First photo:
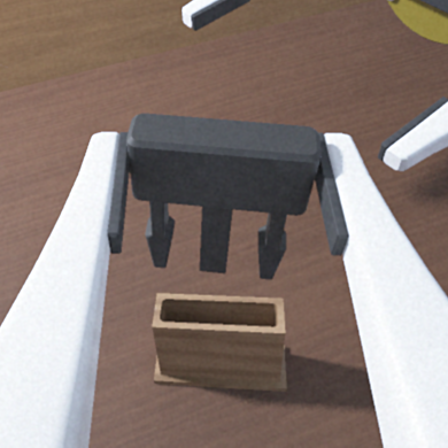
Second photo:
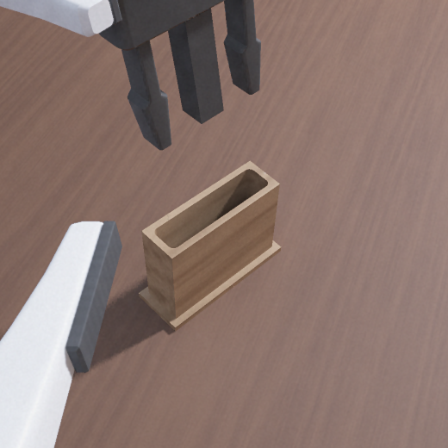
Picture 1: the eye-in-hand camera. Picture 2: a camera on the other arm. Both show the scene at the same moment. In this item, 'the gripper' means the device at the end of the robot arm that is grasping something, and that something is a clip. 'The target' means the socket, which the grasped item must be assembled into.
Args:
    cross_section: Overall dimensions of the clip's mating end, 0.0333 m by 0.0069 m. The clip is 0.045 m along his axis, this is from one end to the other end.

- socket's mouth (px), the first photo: (218, 312)
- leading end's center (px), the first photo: (213, 261)
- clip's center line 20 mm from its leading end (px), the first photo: (217, 213)
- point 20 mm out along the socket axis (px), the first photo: (217, 269)
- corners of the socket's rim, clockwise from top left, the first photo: (162, 298), (277, 303), (278, 327), (158, 321)
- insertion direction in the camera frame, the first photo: [0.07, 0.76, 0.65]
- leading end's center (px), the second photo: (203, 112)
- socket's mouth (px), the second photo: (213, 206)
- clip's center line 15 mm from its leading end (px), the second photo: (194, 57)
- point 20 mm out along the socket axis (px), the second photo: (214, 151)
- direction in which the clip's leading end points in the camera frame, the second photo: [0.02, 0.61, 0.79]
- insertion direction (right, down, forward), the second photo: [-0.10, 0.60, 0.79]
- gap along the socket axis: 29 mm
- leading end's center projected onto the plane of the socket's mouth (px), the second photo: (203, 196)
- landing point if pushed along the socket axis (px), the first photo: (216, 325)
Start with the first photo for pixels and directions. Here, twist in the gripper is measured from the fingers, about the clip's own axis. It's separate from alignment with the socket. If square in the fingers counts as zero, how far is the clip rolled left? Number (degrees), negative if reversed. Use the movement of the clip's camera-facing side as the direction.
6.6
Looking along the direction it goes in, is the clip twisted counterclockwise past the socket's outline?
No.
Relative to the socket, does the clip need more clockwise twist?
No.
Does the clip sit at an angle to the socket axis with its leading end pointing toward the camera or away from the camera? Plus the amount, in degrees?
5.7° away
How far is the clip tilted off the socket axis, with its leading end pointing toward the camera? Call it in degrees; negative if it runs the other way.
-5.7
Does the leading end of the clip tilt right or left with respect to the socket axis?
left
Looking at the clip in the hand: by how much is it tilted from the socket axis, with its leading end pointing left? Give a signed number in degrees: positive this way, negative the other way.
3.8
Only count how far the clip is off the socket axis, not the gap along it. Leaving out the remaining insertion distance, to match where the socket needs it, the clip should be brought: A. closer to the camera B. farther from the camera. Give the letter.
B
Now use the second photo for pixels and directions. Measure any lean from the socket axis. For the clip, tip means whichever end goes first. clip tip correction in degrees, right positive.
-6.7
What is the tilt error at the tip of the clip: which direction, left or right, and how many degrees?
Right, 6.7°
